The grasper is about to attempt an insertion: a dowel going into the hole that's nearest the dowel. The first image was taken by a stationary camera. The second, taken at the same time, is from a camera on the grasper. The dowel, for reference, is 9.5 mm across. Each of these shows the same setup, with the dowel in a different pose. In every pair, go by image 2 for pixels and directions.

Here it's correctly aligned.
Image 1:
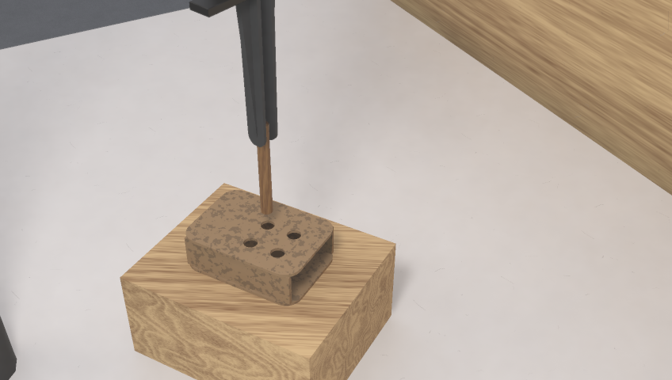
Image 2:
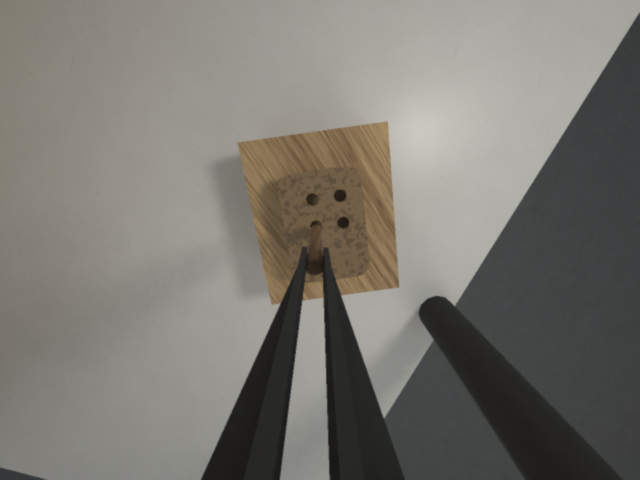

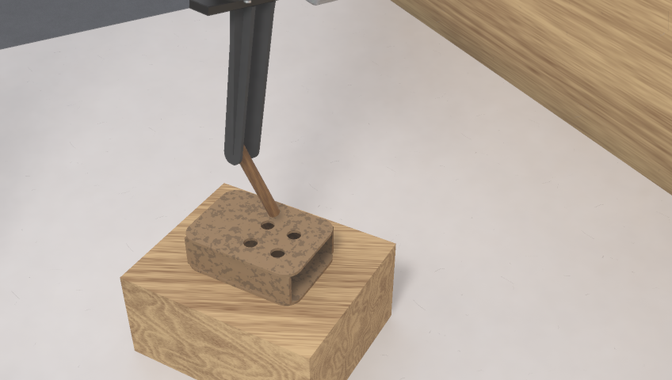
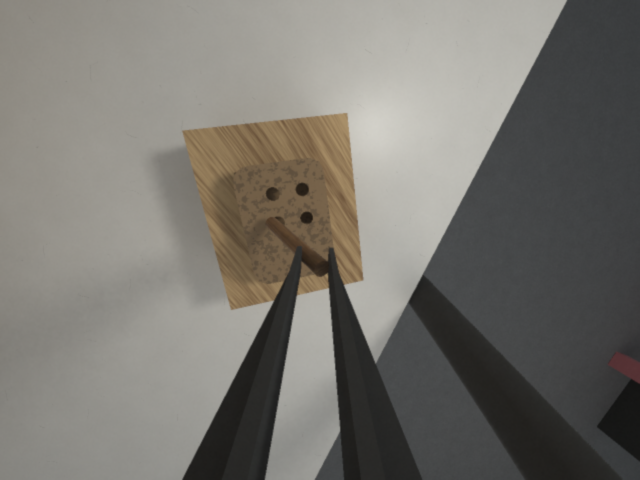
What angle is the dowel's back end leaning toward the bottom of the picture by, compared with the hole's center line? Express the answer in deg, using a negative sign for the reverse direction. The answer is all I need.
+7
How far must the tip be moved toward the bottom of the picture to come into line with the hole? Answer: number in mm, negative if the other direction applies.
+2.9
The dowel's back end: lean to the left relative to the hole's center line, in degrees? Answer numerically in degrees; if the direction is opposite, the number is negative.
-19
